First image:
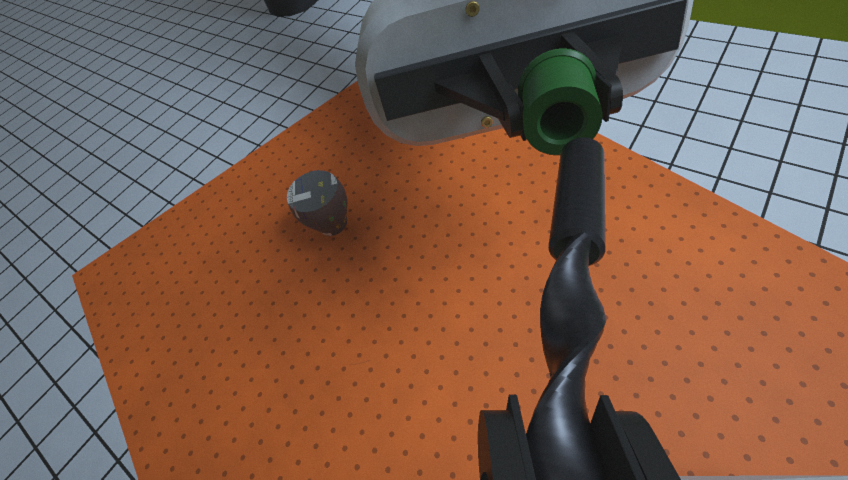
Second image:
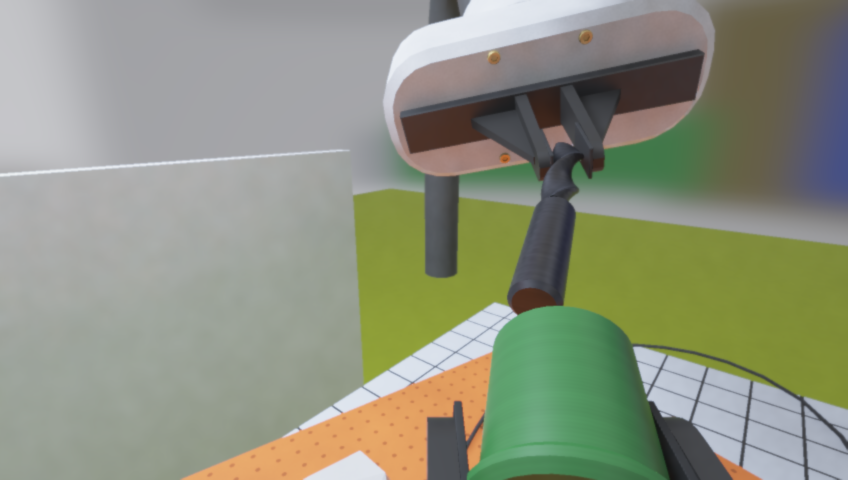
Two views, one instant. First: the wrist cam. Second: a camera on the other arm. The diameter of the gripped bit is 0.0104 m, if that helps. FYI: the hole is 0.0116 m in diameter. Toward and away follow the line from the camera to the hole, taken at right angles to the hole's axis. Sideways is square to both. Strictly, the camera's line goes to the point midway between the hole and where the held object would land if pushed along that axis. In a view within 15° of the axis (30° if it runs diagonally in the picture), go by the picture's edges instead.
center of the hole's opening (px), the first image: [561, 123]
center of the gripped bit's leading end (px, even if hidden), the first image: [582, 153]
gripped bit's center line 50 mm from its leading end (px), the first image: [572, 304]
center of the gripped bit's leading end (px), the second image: [533, 305]
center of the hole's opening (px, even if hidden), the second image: [560, 358]
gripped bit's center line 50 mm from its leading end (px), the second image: [559, 191]
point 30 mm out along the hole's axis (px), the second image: [553, 254]
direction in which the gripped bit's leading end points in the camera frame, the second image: [-0.36, 0.52, -0.78]
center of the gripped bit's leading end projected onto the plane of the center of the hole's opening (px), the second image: [533, 361]
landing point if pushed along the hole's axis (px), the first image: [576, 127]

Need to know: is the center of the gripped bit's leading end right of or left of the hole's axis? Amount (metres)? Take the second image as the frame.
left, 0.0041 m

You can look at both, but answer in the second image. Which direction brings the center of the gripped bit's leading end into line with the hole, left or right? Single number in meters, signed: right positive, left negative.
0.0041

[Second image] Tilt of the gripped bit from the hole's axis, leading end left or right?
left

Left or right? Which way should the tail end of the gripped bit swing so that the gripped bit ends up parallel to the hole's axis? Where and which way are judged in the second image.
left

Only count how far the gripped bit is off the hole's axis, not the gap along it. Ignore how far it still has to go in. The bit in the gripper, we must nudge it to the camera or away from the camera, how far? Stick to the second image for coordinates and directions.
To the camera, 1.0 mm.

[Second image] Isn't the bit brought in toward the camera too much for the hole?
No

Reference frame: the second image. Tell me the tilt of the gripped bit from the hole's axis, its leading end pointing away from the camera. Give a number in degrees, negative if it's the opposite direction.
1

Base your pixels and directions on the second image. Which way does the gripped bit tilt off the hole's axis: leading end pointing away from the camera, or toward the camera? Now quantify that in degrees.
away, 1°

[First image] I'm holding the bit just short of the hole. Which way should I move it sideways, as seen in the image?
Left.
